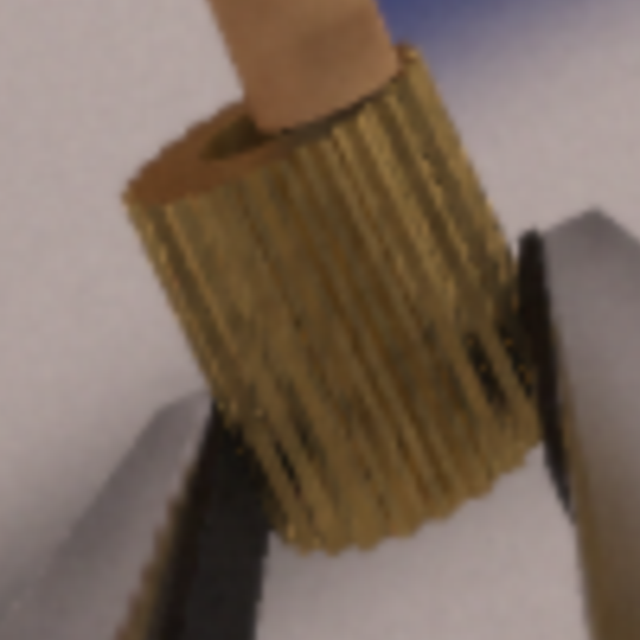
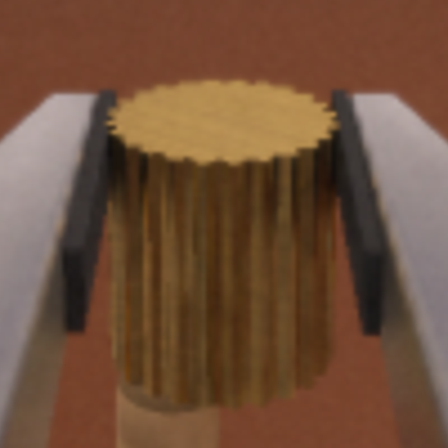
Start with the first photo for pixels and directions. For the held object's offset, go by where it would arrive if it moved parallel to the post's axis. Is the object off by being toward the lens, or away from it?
Away from the lens, 4.5 mm.
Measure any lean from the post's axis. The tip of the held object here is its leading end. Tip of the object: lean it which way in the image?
Right
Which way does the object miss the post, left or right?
left
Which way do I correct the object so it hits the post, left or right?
right
